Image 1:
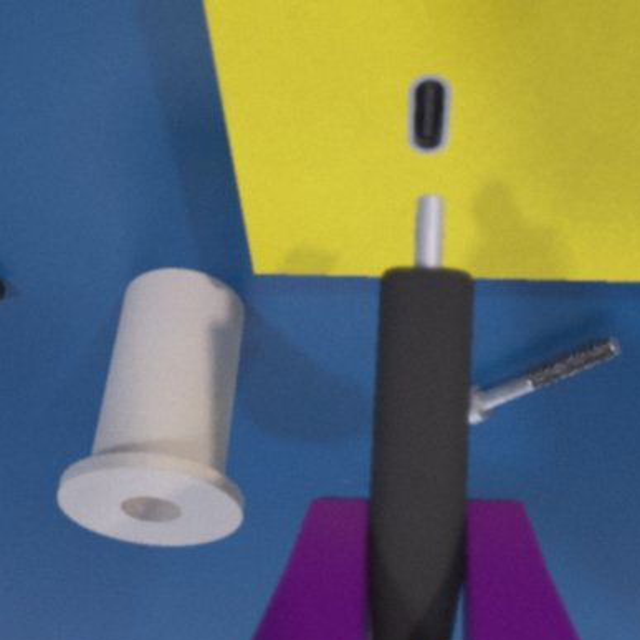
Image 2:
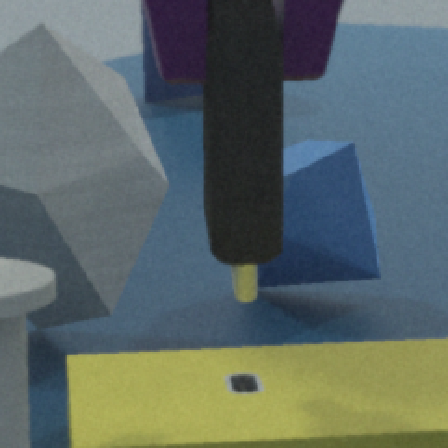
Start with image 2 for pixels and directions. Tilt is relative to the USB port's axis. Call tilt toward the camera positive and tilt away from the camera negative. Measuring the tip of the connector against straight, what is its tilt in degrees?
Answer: -25°
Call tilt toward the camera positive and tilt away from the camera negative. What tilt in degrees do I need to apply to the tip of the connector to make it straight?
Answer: +25°
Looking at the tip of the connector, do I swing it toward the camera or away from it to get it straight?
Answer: Toward
